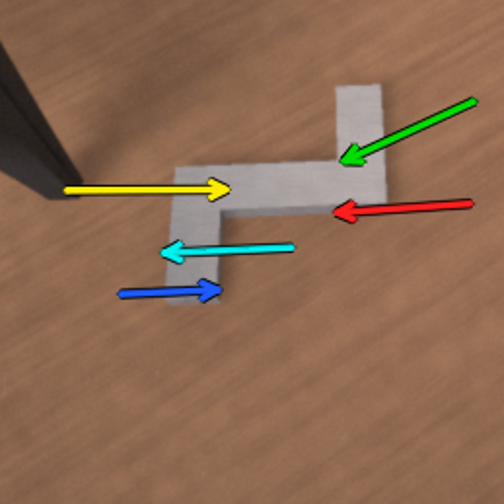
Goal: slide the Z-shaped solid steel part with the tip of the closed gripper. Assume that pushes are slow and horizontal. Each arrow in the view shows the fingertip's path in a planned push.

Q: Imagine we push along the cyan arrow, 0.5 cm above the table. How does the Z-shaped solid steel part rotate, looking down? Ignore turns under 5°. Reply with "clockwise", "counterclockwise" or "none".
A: clockwise
